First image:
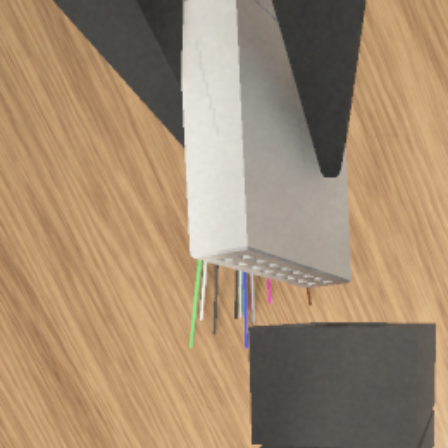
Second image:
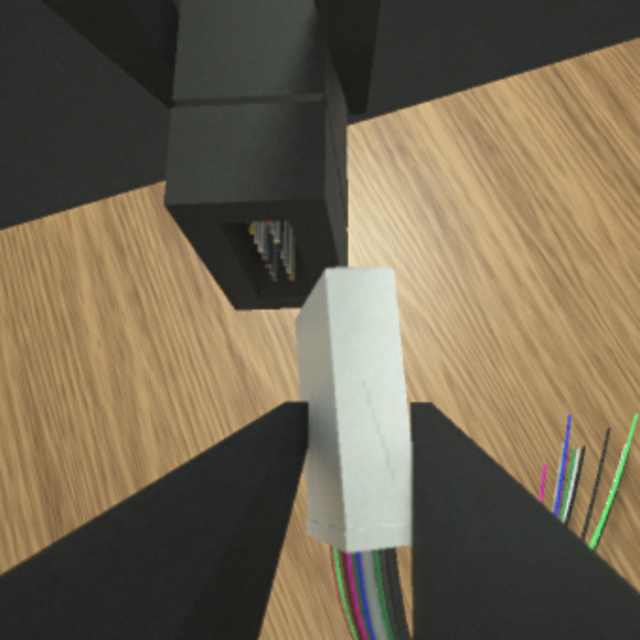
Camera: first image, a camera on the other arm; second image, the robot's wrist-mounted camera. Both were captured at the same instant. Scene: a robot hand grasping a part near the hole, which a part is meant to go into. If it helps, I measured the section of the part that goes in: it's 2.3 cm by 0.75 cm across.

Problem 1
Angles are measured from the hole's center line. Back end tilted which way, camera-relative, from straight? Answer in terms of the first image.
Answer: Away from the camera.

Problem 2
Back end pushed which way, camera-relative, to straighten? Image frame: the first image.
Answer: Toward the camera.

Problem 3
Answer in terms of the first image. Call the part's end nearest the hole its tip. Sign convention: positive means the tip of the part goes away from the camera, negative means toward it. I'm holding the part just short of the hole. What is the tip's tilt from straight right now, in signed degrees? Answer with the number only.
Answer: -8

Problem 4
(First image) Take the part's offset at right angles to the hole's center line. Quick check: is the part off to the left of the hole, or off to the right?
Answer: It's off to the left.

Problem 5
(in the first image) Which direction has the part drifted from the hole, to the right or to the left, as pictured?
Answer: It has drifted to the left.

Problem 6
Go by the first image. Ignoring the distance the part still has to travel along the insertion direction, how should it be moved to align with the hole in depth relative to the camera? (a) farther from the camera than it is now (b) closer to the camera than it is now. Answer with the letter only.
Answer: a

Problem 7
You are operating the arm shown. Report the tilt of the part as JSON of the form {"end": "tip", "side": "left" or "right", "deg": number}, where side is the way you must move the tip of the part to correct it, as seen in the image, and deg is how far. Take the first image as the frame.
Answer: {"end": "tip", "side": "left", "deg": 2}

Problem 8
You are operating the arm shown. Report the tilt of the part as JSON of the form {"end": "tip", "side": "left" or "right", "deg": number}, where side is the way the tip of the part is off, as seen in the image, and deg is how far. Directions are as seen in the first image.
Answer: {"end": "tip", "side": "right", "deg": 2}
